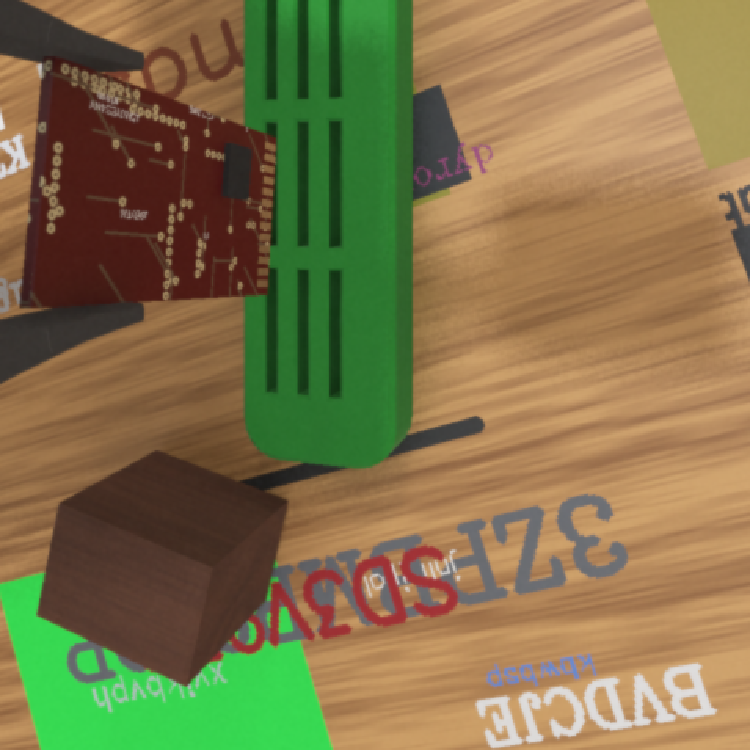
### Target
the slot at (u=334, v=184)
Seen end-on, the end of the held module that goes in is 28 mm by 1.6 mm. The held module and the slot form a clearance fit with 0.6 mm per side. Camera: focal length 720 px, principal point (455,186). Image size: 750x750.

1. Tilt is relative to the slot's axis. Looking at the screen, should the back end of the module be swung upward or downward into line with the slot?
downward
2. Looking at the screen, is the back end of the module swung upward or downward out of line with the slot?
upward
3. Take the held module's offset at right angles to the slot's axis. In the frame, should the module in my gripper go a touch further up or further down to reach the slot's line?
up
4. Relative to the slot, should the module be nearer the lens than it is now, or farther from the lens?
Farther
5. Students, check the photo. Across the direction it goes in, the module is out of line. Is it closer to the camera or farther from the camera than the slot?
Closer
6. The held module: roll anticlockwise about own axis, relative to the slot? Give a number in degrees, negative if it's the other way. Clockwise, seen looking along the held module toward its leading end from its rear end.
0.0
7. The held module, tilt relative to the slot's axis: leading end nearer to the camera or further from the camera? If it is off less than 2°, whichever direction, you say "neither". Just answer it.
neither
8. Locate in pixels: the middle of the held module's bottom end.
(268,215)
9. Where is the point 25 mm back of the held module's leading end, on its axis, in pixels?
(183,202)
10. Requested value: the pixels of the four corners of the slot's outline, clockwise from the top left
(328,120), (340,120), (340,248), (328,247)
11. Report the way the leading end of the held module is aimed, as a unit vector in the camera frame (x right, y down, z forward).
[0.25, 0.12, 0.96]
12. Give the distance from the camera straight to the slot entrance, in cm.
16.7 cm
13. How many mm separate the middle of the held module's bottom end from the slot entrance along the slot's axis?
37.0 mm
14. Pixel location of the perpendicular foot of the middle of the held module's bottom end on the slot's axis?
(248,183)
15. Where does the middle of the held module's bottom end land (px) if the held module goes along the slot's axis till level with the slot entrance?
(350,209)
